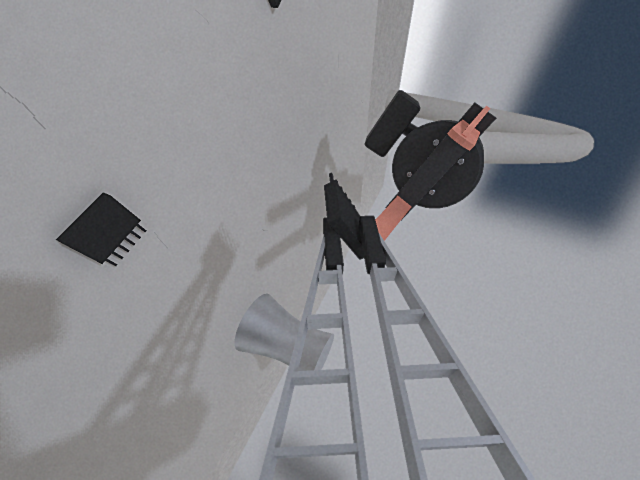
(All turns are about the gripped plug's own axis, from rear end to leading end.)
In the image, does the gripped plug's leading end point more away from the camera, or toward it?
away
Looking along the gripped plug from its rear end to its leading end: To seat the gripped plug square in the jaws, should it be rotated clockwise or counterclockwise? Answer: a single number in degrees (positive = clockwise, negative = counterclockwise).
30
